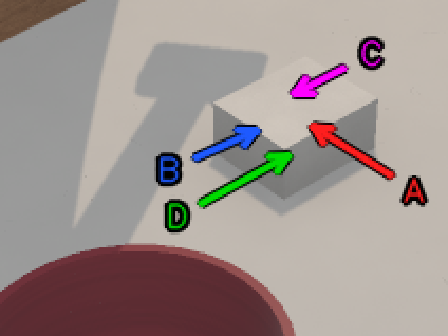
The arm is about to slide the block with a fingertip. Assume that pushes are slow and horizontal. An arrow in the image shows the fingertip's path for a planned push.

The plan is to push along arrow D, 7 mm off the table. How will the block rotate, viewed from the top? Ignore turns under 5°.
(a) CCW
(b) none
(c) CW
a
